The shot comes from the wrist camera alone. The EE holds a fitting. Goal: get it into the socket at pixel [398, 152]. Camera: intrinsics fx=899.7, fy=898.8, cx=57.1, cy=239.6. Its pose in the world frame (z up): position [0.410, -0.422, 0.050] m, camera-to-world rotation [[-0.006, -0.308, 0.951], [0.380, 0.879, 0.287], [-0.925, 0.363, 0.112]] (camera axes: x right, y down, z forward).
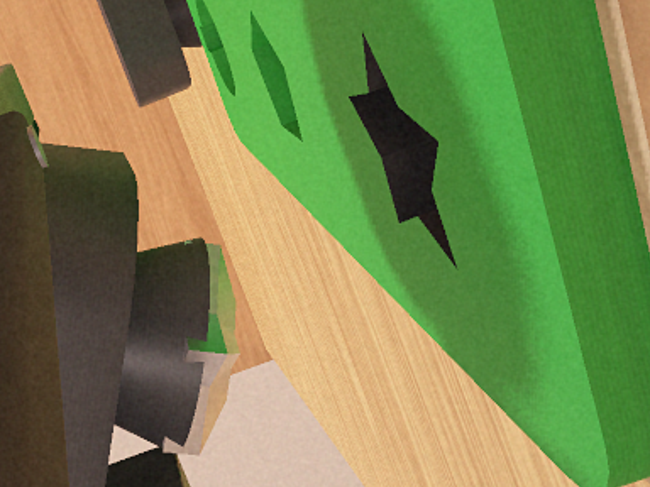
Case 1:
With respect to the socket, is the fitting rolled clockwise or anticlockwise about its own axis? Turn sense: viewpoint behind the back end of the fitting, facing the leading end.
Anticlockwise
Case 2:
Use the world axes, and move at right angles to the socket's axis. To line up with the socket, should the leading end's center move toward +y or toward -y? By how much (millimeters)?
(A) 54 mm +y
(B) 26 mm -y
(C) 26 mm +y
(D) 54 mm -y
B
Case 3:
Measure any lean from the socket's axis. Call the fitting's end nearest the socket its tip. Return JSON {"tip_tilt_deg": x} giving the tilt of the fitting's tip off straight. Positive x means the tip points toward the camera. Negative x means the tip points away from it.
{"tip_tilt_deg": -12}
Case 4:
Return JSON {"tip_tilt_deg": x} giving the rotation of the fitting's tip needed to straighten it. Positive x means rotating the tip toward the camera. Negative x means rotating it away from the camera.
{"tip_tilt_deg": 12}
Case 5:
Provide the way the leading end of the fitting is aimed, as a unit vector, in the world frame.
[0.00, 0.49, -0.87]
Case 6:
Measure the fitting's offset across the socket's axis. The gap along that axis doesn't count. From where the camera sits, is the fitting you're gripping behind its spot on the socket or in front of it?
Behind
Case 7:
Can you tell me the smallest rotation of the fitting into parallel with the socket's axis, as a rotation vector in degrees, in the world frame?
[-29, 0, 0]
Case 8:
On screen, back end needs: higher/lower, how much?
Lower, 27°
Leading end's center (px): (227, 350)
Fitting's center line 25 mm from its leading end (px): (76, 333)
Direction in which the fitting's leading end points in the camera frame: [0.99, 0.11, 0.04]
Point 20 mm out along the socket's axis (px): (260, 206)
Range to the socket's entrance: 13.2 cm
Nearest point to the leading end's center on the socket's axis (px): (185, 235)
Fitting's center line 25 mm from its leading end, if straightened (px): (86, 402)
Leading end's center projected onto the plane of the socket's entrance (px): (410, 282)
